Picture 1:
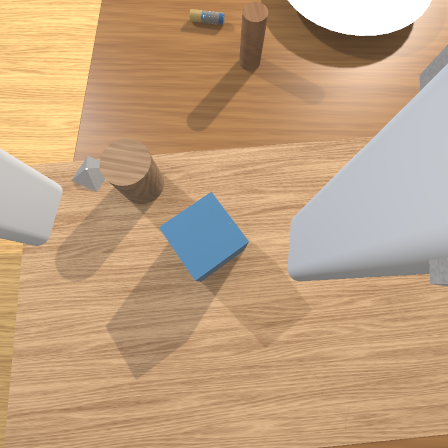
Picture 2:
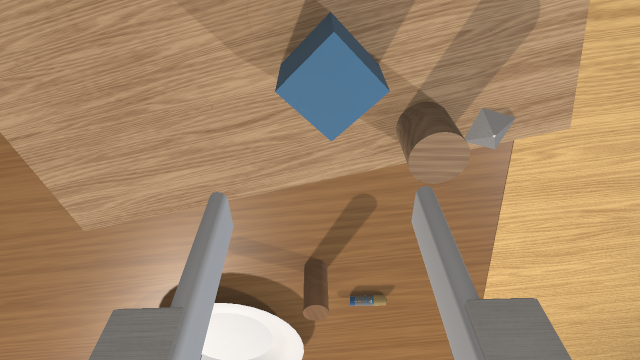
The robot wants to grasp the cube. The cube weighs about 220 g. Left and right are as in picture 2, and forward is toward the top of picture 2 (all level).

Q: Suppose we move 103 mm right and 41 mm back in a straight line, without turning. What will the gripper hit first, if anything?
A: Nothing
